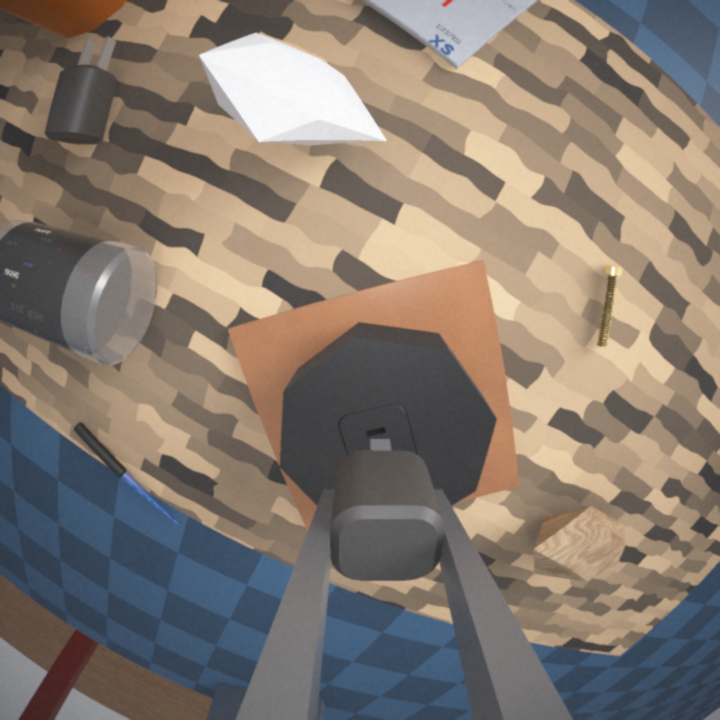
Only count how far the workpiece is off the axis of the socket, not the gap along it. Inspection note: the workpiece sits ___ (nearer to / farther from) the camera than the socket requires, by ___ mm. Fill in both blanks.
Nearer to, 1.8 mm
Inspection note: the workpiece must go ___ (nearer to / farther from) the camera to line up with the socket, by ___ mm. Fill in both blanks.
Farther from, 1.8 mm
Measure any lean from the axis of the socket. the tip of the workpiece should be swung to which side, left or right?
right
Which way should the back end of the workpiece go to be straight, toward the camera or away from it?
Away from the camera, by 4°.
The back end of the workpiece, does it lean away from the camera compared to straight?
No
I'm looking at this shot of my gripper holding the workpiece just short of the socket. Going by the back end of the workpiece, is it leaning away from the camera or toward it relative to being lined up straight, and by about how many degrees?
Toward the camera, 4°
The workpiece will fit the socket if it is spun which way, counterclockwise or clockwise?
counterclockwise
